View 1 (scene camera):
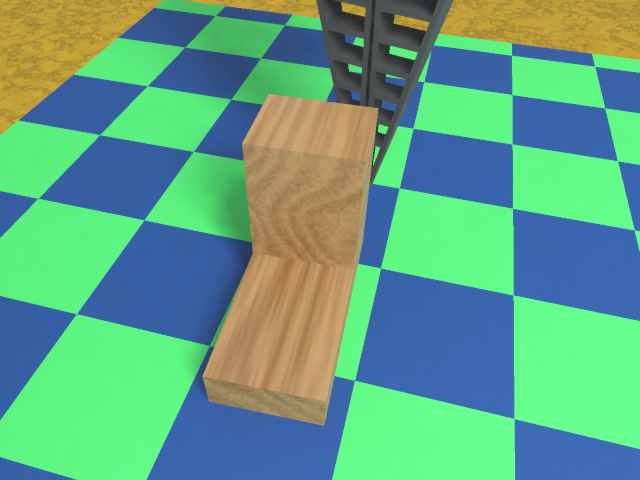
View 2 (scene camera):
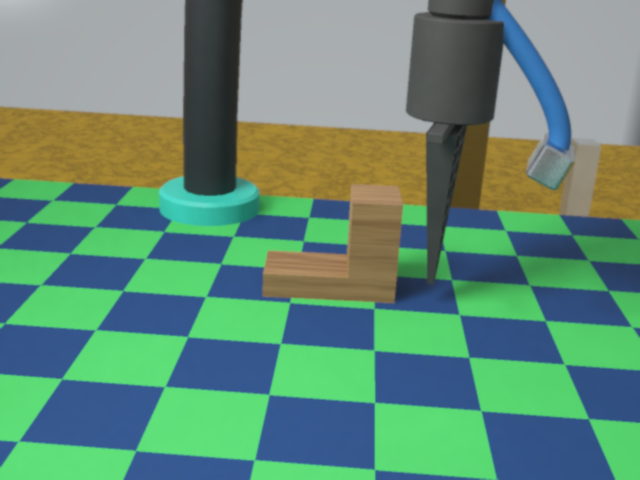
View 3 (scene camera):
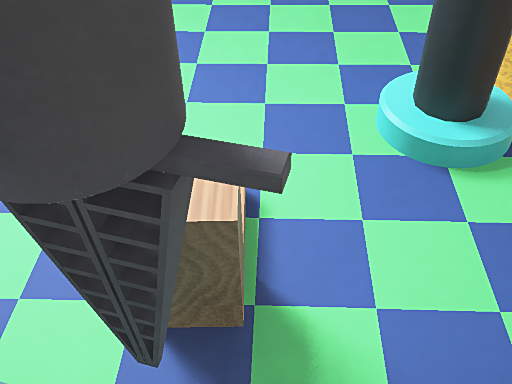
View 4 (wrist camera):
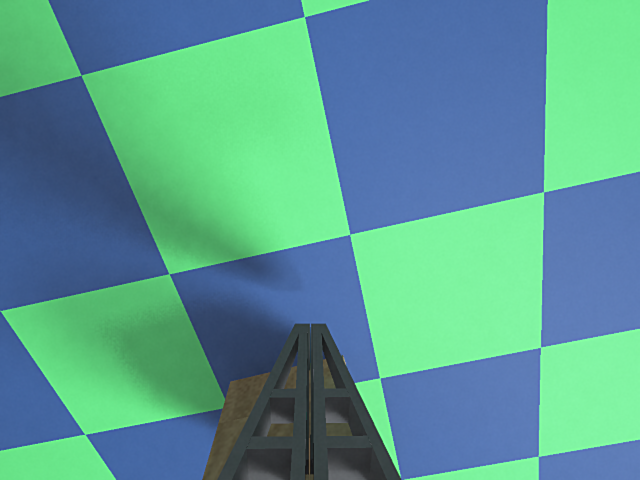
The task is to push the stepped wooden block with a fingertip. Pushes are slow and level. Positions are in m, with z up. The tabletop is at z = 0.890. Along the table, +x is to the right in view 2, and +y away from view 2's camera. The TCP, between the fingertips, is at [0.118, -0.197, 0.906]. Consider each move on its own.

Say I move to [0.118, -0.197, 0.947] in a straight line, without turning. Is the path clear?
Yes.

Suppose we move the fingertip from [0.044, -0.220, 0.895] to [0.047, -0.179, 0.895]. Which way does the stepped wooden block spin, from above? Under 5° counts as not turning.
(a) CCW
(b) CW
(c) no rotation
b

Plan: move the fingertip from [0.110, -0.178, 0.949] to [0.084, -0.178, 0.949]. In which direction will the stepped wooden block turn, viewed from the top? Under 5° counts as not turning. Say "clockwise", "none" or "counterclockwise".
none

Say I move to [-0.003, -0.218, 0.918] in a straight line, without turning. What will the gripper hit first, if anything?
The stepped wooden block
